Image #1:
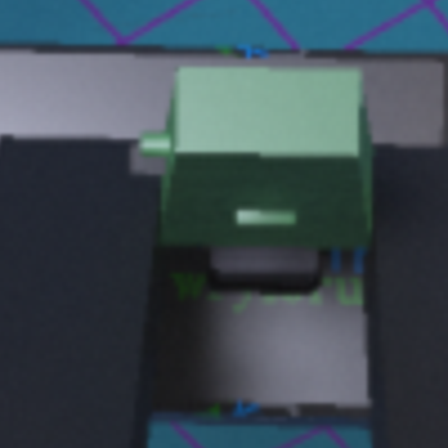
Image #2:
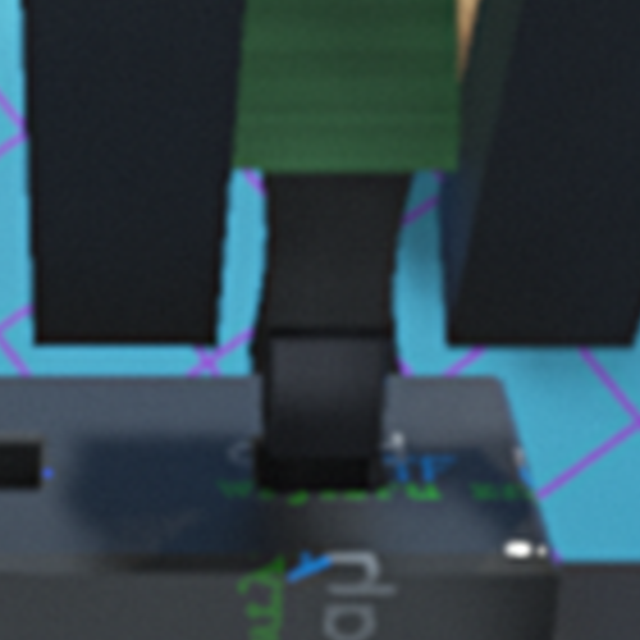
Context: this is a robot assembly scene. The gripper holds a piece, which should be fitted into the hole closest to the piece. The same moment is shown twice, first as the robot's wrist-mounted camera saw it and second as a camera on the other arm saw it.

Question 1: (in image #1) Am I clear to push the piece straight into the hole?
Yes. It's lined up and straight, so push it straight in.
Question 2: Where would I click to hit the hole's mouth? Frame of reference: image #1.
(264, 236)
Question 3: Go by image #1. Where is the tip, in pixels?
(265, 232)
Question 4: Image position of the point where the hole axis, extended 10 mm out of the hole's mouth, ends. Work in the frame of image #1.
(265, 218)
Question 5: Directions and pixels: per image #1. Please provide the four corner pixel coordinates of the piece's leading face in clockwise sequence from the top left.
(215, 181), (317, 183), (314, 284), (212, 282)
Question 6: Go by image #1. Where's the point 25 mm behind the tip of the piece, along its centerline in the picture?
(266, 181)
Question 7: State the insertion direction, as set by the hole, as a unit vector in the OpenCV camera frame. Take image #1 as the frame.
[0.03, 0.11, 0.99]
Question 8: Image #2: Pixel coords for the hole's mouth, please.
(317, 462)
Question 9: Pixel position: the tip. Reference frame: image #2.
(319, 432)
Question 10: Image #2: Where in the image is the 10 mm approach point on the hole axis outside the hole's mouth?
(326, 316)
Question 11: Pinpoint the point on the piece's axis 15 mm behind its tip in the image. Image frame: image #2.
(332, 206)
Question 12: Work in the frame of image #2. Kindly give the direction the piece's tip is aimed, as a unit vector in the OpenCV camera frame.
[0.02, 0.83, 0.55]
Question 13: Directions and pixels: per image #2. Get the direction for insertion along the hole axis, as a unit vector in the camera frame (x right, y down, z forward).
[0.02, 0.83, 0.55]
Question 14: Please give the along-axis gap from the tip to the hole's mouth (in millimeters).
2 mm
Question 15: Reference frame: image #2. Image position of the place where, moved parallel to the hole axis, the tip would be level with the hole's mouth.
(317, 462)
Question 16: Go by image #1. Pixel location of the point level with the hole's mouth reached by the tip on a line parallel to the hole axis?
(264, 236)
